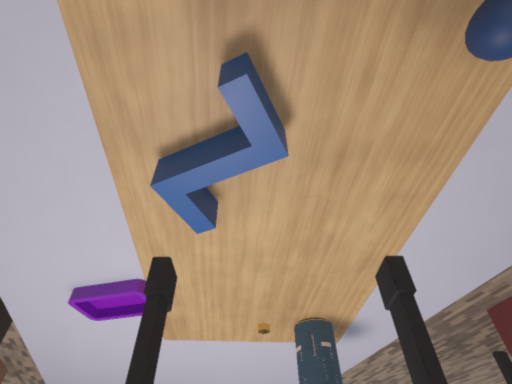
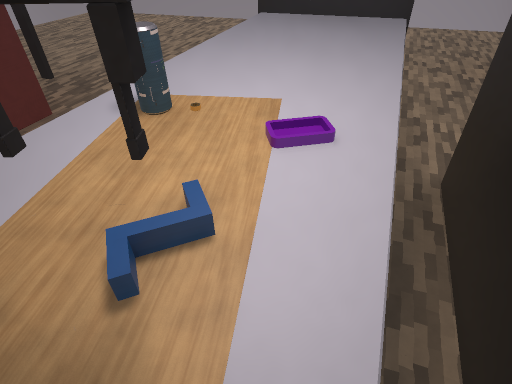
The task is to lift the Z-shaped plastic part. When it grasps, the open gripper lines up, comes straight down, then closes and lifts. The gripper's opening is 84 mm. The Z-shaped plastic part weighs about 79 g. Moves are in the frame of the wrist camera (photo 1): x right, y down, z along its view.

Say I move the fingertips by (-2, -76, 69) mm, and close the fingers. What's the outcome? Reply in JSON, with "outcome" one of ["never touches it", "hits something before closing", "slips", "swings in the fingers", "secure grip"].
{"outcome": "secure grip"}
